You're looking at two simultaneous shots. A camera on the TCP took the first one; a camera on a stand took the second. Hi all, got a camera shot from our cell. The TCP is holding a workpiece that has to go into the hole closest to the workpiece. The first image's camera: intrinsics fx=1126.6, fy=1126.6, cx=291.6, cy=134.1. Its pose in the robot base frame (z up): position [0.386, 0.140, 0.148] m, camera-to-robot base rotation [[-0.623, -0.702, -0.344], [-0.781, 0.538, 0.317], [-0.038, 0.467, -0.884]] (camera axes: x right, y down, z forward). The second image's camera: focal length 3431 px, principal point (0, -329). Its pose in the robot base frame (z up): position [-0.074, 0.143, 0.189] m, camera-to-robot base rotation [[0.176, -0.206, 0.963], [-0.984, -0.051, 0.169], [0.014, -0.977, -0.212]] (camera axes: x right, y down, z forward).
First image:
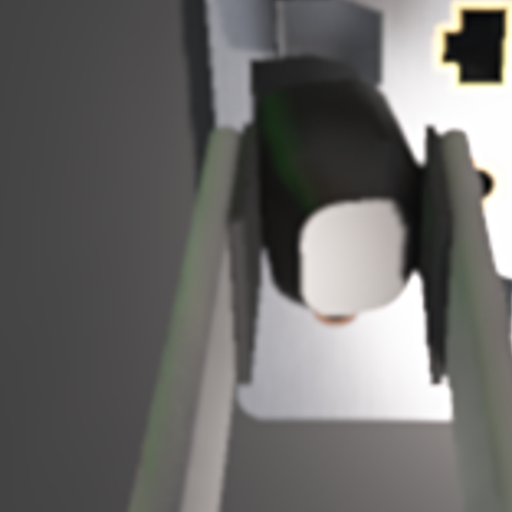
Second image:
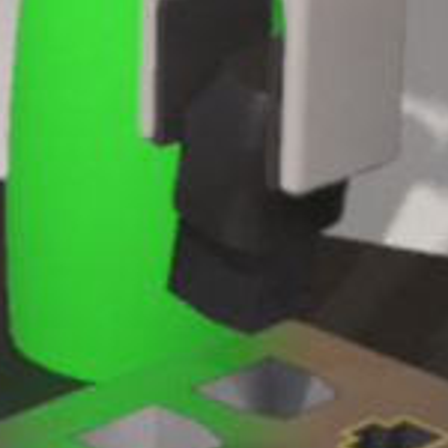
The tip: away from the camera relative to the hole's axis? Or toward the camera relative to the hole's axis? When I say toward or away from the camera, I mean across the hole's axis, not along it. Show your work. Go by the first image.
The first image: tip at (302, 104), hole at (329, 50)
The second image: tip at (241, 300), hole at (271, 390)
Let g be the gap along the axis, d the offset away from the first image's camera, and s the offset to the right in the first image
s ≈ -3.4 mm
In the first image it looks 7.0 mm out along the axis: 0.4 g + 0.92 d + 0.03 s = 7.0
In the second image it looks 11.0 mm out along the axis: 0.91 g - 0.29 d - 0.29 s = 11.0
Solving: g = 11.8 mm, d = 2.6 mm
Answer: away
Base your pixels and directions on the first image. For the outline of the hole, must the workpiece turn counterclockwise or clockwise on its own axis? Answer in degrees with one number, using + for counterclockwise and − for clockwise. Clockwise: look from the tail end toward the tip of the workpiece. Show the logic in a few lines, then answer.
Across its tip, its midline runs from (250, 109) to (353, 99)
Matched to the hole, that would run from (250, 109) to (353, 98)
So it's rolled about 1° clockwise
Answer: 1
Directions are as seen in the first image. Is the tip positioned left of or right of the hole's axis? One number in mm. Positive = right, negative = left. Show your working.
Tip at (302, 104), hole at (329, 50)
Gap along the axis ≈ 11.8 mm
Pushed straight in, it lands at (304, 66)
Its miss has a component of 24.5 px left
Scale that way ≈ 7.27 px/mm
Offset = 24.5 / 7.27 = 3.4 mm
Answer: -3.4
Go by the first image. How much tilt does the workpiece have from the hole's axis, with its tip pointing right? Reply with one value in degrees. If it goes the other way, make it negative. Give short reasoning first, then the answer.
Tip at (302, 104)
30 mm back along its center line: (350, 237)
If it were straight, that would be at (293, 230)
The difference has a component of 56.7 px right
At about 9.46 px/mm, that's 56.7 / 9.46 = 6.0 mm
Its tail end leans asin(6.0 / 30) = 12° that way, so its tip points left
Answer: -12
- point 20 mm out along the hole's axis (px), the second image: (276, 243)
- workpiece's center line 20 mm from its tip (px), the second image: (264, 165)
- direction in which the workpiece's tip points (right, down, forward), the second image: [-0.12, 0.92, 0.38]
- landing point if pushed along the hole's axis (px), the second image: (238, 386)
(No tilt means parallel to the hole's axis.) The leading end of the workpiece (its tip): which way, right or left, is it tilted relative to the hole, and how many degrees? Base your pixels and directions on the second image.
Left, 7°
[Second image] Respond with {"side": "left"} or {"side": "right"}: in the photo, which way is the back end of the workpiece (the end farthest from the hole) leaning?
{"side": "right"}
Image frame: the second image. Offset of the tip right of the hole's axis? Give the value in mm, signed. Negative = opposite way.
-4.2
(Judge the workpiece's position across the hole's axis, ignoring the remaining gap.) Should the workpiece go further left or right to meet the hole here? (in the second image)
right
